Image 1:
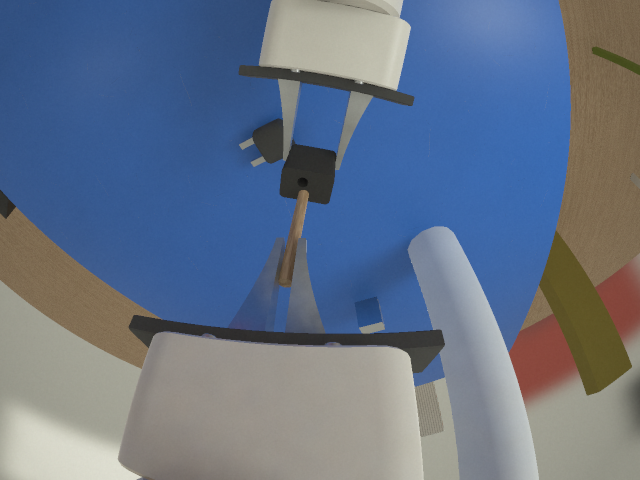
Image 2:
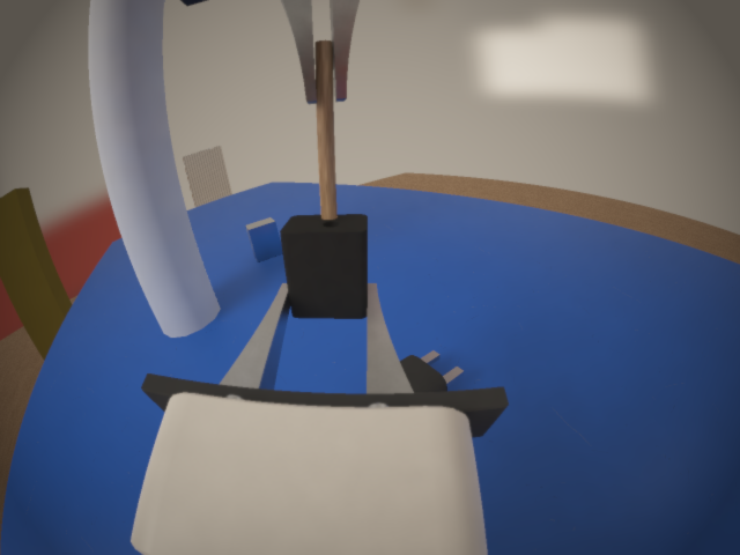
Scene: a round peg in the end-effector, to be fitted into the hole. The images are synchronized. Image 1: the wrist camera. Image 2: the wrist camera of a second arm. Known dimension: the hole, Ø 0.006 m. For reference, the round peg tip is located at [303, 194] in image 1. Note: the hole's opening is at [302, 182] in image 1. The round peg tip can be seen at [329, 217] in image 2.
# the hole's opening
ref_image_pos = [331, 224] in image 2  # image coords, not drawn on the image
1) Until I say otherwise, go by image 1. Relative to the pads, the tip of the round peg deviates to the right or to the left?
Right
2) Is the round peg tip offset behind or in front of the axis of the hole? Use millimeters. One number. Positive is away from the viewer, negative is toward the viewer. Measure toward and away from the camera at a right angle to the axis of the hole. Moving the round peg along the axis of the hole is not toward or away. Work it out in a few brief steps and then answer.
Image 1: tip at [303, 194], hole at [302, 182]
Image 2: tip at [329, 217], hole at [331, 224]
Let g be the gap along the axis, d the offset away from image 1's camera, and s the offset to the right in image 1
s ≈ 2.0 mm
In image 1 it looks 6.2 mm out along the axis: 0.52 g + 0.86 d - 0.01 s = 6.2
In image 2 it looks 2.5 mm out along the axis: 0.95 g + 0.31 d + 0.06 s = 2.5
Solving: g = 0.2 mm, d = 7.1 mm
Answer: 7.1
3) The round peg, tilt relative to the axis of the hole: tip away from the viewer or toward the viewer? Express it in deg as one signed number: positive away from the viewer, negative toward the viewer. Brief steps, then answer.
If it were straight, the round peg would be seen about 33° from end-on
It's seen about 33° from end-on
Its rear end leans 33 - 33 = 0°
Answer: 0
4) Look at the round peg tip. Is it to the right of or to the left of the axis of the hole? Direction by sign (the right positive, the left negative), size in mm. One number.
2.0
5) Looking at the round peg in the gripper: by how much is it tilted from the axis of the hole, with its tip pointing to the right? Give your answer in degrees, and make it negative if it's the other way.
0
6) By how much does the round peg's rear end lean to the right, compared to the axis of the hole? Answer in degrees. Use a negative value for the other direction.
0
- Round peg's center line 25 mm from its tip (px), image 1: [297, 222]
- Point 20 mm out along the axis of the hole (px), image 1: [297, 203]
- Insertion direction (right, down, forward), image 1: [0.07, -0.67, 0.73]
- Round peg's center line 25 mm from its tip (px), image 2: [326, 147]
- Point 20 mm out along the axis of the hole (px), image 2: [328, 164]
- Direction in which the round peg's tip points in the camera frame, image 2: [0.00, 0.88, 0.48]
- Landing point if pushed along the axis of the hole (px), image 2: [329, 217]
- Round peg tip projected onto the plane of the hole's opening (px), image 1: [303, 194]
